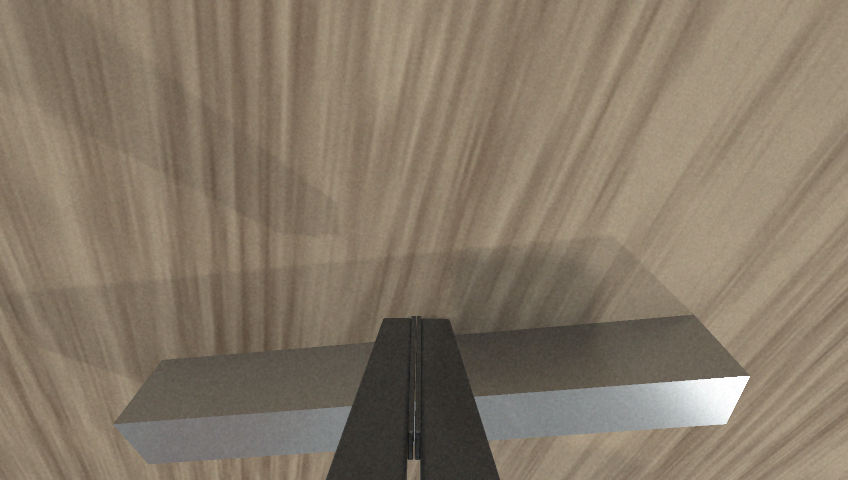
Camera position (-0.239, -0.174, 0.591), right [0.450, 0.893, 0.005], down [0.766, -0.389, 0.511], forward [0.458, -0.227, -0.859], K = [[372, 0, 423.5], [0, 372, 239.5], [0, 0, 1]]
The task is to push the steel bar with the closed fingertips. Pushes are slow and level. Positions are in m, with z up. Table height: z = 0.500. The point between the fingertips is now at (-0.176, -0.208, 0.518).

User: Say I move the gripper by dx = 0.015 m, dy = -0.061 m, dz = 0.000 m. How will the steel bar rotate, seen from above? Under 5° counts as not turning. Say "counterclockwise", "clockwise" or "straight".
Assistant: counterclockwise

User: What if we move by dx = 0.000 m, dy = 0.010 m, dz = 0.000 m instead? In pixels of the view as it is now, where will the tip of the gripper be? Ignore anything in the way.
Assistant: (451, 316)

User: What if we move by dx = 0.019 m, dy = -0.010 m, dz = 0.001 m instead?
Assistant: (415, 385)
